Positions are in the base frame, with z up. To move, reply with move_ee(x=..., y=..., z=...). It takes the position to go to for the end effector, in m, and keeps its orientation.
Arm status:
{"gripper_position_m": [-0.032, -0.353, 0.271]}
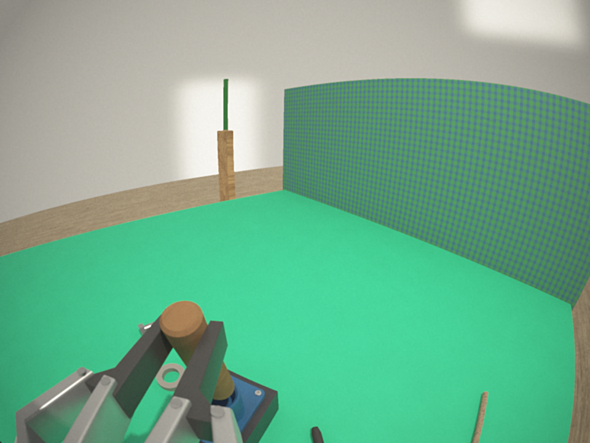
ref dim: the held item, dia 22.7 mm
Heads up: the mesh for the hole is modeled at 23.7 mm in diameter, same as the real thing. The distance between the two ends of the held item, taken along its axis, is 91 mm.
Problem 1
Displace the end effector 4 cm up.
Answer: move_ee(x=-0.032, y=-0.353, z=0.311)

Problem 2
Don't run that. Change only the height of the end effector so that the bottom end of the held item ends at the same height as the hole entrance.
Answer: move_ee(x=-0.032, y=-0.353, z=0.263)
